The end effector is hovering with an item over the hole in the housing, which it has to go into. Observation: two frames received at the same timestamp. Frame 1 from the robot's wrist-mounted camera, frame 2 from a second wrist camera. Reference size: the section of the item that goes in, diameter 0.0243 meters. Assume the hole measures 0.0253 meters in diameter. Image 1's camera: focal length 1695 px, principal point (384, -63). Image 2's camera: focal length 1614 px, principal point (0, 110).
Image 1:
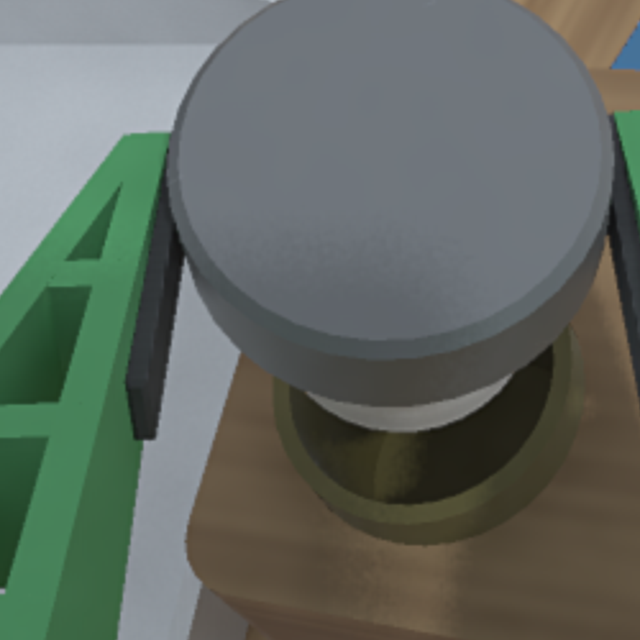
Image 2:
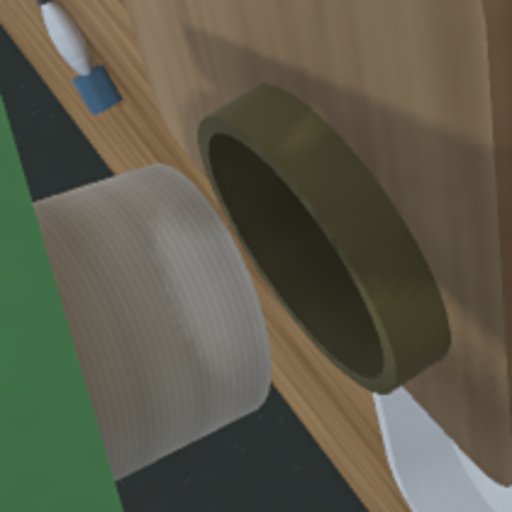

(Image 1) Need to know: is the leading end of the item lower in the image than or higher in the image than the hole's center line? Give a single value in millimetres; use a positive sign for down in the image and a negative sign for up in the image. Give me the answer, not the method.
-2.2
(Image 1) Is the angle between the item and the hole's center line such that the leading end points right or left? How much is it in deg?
14.2° left
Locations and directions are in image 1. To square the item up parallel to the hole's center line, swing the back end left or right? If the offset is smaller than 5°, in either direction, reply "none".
left
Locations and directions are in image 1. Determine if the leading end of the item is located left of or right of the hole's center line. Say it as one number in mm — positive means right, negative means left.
0.9
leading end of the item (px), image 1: (402, 306)
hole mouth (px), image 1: (419, 368)
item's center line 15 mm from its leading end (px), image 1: (395, 225)
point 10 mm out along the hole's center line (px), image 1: (387, 321)
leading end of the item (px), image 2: (199, 287)
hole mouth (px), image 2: (292, 255)
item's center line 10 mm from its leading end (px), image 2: (98, 328)
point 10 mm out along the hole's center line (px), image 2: (197, 317)
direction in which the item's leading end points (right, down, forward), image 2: [0.90, -0.32, 0.29]
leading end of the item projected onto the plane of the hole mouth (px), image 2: (276, 237)
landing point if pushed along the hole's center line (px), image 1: (427, 345)
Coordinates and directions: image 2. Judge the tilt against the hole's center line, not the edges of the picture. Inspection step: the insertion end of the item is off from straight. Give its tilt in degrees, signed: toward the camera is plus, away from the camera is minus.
-10.4°
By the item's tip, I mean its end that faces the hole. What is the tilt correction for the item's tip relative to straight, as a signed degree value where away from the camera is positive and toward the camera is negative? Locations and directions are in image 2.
-10.4°
